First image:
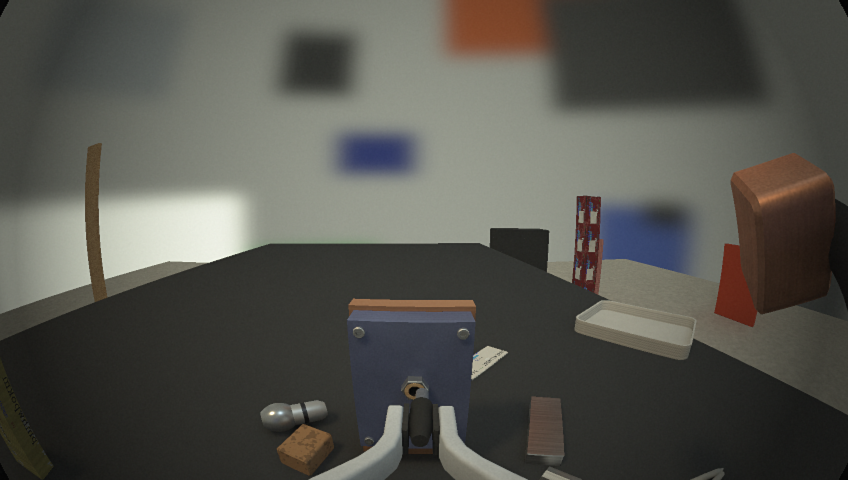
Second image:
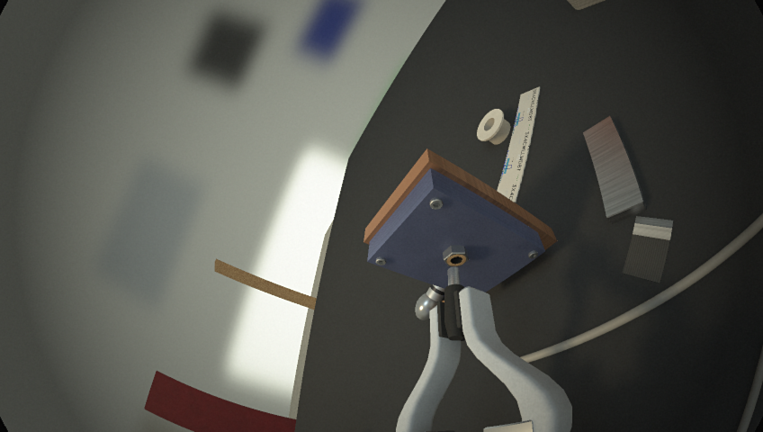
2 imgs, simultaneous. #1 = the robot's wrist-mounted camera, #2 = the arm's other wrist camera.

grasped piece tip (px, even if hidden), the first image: [422, 392]
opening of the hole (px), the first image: [414, 391]
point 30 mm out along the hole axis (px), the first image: [413, 433]
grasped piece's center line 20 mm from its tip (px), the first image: [420, 418]
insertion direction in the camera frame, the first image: [0.00, -0.11, 0.99]
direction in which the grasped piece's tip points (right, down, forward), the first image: [0.02, -0.05, 1.00]
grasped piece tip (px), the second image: [453, 268]
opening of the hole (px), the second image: [456, 260]
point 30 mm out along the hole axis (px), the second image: [463, 315]
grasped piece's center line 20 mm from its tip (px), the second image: [455, 307]
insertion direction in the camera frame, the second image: [0.06, -0.70, 0.71]
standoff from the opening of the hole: 9.4 mm
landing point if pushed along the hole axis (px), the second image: [451, 252]
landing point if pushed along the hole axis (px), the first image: [422, 380]

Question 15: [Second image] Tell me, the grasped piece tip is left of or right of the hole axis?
left

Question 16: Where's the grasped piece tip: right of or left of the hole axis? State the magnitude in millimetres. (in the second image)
1.9 mm left

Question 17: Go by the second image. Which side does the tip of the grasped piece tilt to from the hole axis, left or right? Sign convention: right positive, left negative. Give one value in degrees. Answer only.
3

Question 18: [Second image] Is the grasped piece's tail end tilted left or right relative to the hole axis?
left

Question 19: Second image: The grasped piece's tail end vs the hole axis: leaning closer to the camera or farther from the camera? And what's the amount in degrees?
2 deg closer

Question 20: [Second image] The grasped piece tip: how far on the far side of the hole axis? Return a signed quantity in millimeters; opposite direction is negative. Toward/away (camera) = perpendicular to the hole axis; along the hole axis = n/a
-6.9

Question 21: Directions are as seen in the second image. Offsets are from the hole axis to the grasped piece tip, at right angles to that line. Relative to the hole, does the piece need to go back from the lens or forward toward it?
Back from the lens, 6.9 mm.

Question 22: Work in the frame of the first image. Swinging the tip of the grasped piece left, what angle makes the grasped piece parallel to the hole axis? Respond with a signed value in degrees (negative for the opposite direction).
1
